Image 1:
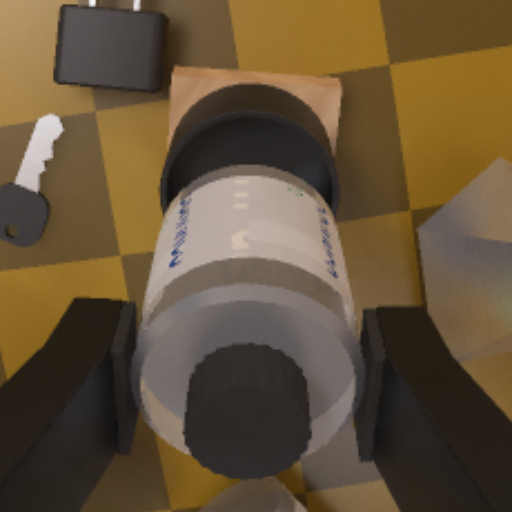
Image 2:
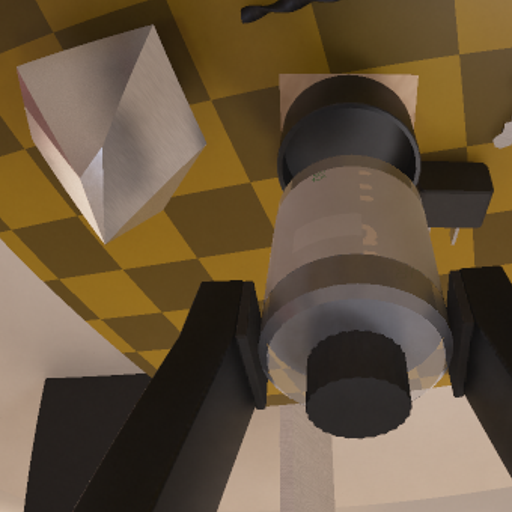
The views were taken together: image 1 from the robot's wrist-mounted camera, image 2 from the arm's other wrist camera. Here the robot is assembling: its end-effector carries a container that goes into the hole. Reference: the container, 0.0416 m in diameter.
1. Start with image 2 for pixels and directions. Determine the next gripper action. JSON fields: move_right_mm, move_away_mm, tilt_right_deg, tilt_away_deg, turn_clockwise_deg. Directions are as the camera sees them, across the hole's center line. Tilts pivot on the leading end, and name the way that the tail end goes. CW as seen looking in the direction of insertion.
{"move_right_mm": 0.3, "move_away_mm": 0.2, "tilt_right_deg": 1, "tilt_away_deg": 1, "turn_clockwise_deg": 0}
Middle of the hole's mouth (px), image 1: (249,196)
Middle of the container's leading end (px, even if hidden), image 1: (248,243)
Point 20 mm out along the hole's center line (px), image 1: (247,230)
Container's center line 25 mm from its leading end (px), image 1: (248,300)
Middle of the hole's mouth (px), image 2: (349,169)
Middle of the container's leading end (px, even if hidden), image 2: (350,215)
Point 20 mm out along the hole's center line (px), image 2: (351,203)
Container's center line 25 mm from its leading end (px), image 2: (352,272)
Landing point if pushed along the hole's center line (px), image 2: (348,169)
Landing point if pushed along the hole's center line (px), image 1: (250,196)
